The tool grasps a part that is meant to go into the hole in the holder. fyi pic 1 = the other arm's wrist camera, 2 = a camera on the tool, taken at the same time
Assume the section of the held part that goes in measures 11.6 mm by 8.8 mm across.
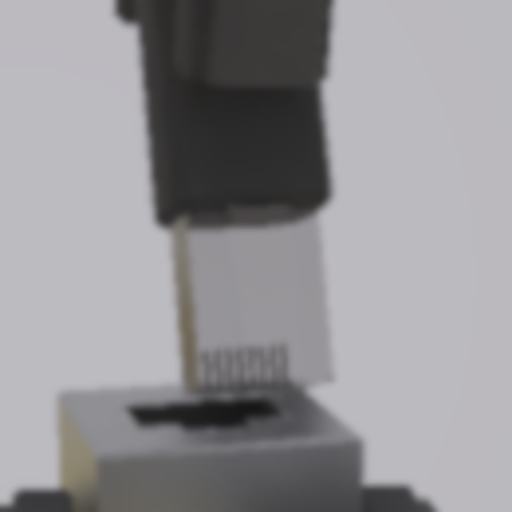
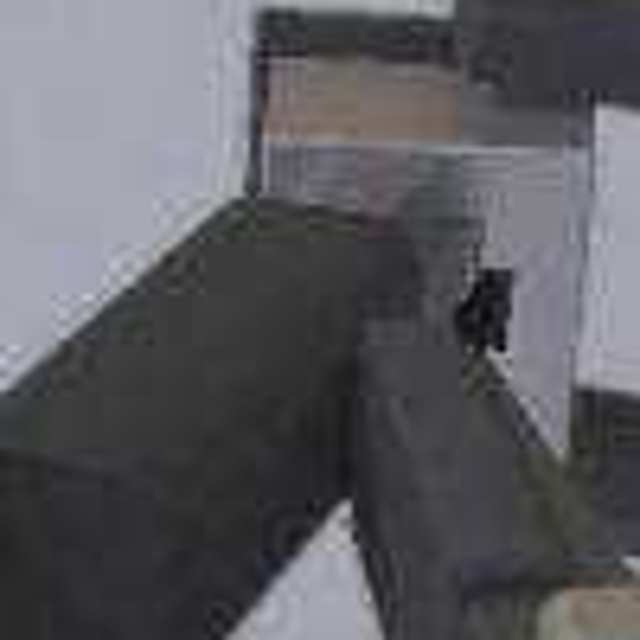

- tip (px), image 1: (258, 389)
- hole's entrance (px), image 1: (202, 412)
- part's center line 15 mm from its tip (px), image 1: (243, 215)
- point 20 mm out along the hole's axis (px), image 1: (200, 172)
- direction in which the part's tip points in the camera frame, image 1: [0.07, 0.99, -0.15]
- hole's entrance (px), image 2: (419, 305)
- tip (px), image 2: (394, 231)
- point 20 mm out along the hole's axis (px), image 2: (423, 444)
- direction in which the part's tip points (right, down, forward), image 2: [0.47, -0.24, 0.85]
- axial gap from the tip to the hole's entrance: 1.1 mm
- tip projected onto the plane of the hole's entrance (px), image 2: (394, 225)
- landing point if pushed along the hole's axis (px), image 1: (258, 402)
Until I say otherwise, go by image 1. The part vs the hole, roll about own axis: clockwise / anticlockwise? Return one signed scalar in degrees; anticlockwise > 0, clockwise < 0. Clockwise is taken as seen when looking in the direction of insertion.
0.7
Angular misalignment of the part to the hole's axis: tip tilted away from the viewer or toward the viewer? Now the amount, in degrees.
18.3° toward
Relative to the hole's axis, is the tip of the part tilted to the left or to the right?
right
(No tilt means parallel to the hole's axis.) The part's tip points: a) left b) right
b
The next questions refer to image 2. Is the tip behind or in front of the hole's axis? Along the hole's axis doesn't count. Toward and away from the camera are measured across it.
in front
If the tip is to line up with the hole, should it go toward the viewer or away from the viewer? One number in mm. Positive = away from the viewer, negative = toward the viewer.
5.5
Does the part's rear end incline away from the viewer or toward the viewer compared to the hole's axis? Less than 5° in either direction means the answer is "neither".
neither
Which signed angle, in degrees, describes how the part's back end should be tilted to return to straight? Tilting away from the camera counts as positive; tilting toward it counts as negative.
+1.8°
